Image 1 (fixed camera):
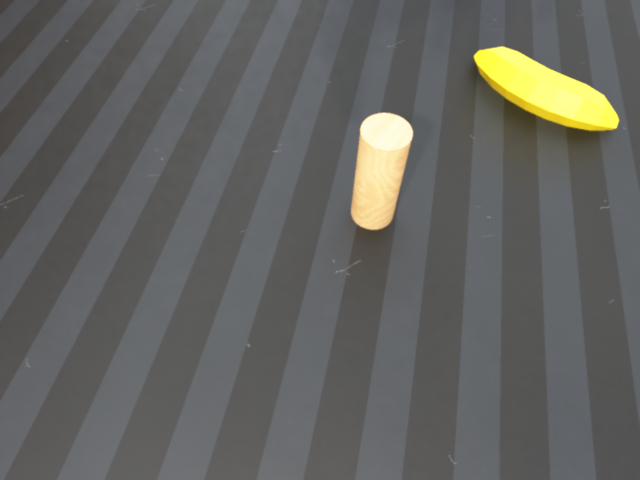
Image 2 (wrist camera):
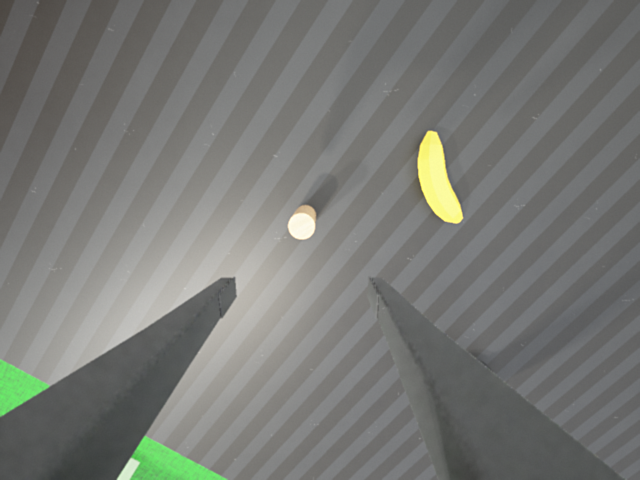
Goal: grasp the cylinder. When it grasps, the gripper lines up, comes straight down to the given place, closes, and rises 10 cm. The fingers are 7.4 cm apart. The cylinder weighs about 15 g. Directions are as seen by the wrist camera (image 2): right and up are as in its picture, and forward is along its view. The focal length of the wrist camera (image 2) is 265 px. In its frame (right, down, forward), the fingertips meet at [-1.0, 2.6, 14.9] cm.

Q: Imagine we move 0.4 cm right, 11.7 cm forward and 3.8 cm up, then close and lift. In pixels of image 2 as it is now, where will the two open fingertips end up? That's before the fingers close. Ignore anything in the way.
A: [276, 228] and [350, 228]

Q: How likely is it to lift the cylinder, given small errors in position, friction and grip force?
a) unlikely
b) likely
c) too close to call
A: c

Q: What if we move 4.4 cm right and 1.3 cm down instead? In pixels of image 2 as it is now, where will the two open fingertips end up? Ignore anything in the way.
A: [314, 309] and [446, 309]

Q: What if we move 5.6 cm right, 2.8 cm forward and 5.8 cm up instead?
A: [333, 192] and [444, 193]

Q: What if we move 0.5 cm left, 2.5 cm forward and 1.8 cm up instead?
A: [240, 251] and [353, 251]

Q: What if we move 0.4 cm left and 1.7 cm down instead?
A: [228, 316] and [360, 316]

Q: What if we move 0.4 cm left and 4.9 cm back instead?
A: [184, 309] and [380, 309]

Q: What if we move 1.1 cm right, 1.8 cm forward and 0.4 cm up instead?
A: [261, 276] and [379, 276]

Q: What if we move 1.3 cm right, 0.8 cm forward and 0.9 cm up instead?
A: [262, 269] and [387, 269]

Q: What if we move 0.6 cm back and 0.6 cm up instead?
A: [232, 277] and [370, 278]
